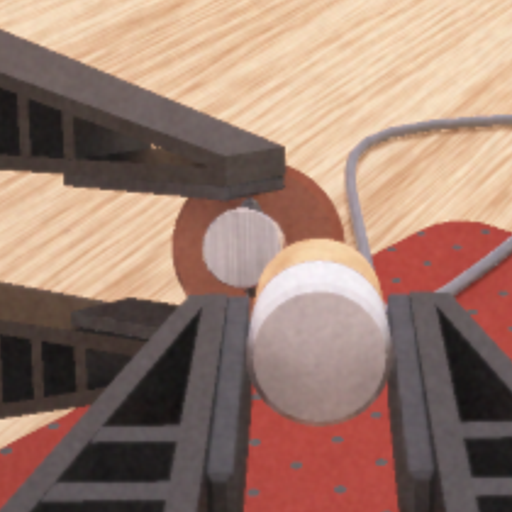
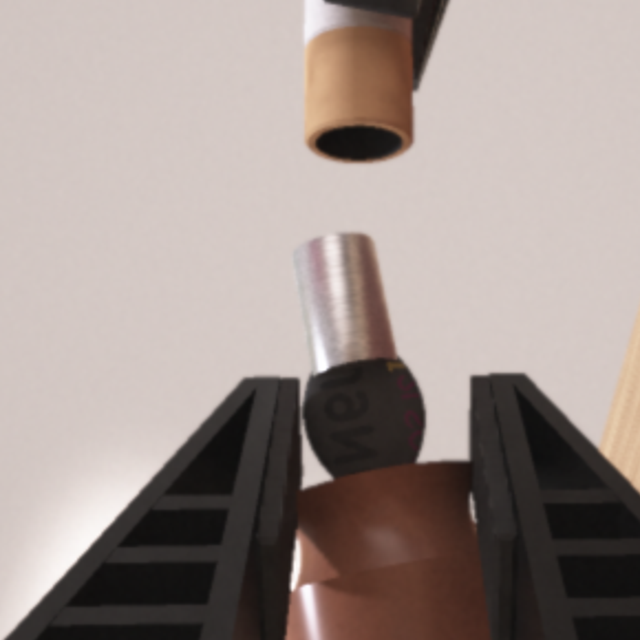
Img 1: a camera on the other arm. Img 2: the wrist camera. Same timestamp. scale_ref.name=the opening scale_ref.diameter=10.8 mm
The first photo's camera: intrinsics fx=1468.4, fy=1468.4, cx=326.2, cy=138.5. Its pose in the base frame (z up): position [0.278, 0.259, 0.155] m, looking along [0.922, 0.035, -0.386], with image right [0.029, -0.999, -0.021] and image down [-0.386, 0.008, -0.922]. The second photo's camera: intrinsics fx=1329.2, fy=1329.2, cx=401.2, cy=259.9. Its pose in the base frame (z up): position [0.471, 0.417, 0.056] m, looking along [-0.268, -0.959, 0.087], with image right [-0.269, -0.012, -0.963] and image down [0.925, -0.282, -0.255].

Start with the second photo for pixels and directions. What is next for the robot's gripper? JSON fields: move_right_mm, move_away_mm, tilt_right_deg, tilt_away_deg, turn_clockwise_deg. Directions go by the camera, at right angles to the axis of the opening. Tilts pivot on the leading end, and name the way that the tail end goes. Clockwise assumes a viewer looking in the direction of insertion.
{"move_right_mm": 3.1, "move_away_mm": 8.8, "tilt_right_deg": -10, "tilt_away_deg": 0, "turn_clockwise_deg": 0}

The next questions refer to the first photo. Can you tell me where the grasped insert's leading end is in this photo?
(242, 248)

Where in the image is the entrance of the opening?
(318, 299)

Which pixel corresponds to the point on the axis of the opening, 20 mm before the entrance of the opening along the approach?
(318, 264)

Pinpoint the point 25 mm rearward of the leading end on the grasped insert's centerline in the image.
(253, 247)

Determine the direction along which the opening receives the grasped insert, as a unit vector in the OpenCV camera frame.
[0.01, 0.11, -0.99]

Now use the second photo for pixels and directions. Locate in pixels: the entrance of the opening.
(359, 143)

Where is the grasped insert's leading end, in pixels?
(332, 247)

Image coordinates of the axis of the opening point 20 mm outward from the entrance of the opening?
(360, 300)

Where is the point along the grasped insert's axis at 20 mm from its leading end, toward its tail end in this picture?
(365, 421)

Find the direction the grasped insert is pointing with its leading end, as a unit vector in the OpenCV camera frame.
[-0.19, -0.93, 0.31]

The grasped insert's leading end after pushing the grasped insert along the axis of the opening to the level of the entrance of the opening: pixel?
(332, 112)

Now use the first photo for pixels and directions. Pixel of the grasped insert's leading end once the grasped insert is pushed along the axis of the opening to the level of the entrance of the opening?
(234, 276)
